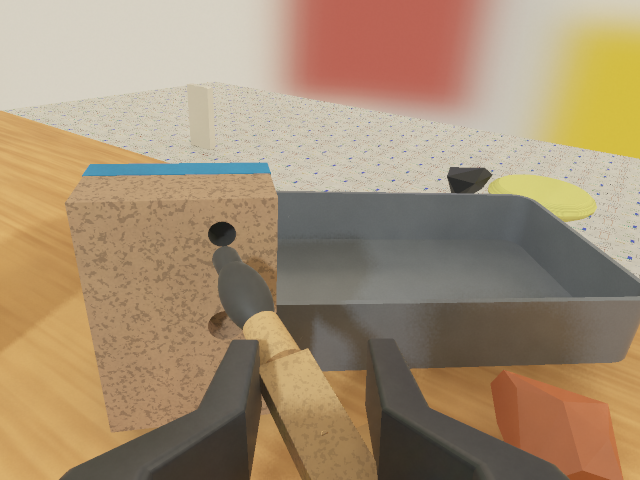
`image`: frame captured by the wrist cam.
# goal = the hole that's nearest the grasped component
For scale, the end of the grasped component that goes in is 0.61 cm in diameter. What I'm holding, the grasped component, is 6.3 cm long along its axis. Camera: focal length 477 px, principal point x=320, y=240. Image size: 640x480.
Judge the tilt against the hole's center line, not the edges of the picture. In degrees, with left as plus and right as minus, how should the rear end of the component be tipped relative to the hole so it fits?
+17°

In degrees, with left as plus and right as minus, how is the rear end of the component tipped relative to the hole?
-17°

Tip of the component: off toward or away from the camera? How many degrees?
Toward, 13°

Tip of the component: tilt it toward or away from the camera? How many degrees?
Away, 13°
